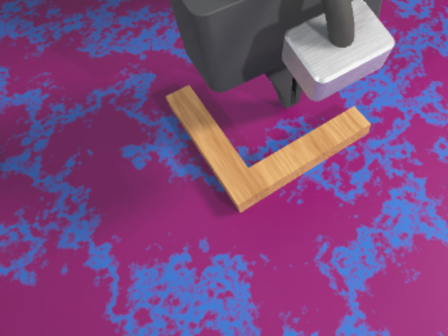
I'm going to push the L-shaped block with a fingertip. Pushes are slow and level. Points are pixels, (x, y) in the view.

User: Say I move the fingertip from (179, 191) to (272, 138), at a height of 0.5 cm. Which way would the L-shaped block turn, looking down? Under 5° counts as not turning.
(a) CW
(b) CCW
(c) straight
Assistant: c

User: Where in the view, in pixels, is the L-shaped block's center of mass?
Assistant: (258, 147)

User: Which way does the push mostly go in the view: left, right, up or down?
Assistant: right
